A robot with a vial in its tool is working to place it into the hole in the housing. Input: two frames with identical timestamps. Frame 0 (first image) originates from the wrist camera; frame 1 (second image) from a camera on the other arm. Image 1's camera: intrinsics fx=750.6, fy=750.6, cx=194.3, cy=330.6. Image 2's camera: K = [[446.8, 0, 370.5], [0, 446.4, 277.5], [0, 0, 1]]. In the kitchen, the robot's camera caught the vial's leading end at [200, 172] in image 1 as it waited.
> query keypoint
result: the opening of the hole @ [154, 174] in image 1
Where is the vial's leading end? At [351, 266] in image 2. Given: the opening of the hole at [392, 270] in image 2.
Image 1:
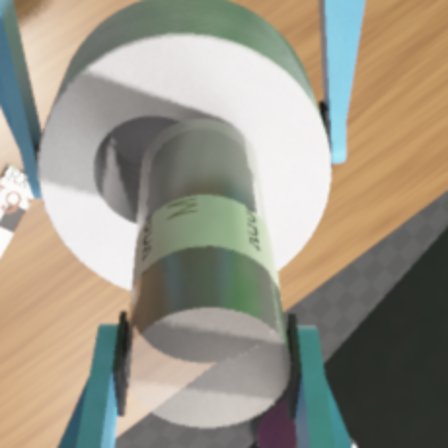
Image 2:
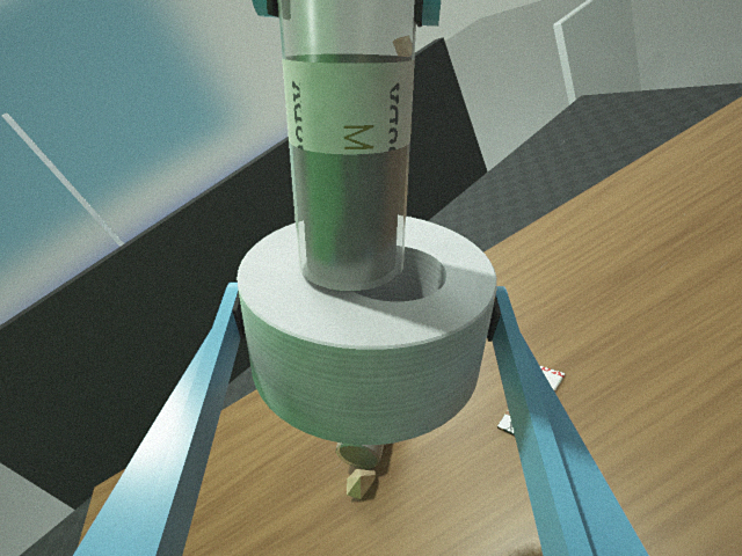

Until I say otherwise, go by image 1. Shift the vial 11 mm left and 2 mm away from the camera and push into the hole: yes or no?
No. Tilt the vial's back end 2° towards the camera, pivoting on its tip. Then make that move, and guide it straight in.
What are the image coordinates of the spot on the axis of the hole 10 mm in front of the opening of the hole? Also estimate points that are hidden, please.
[152, 195]
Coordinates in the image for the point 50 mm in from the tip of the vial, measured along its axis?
[205, 306]
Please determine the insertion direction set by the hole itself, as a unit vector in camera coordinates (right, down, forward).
[0.01, -0.63, 0.78]
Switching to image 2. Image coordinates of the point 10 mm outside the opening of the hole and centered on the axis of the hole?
[394, 237]
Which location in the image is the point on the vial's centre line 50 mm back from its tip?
[348, 60]
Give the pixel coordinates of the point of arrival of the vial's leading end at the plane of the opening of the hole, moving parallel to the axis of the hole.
[351, 268]
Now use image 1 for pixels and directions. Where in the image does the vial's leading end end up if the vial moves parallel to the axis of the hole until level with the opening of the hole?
[200, 170]
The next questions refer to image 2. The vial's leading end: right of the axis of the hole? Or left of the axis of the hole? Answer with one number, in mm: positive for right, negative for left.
-11
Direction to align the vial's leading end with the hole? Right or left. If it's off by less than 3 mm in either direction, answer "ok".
right
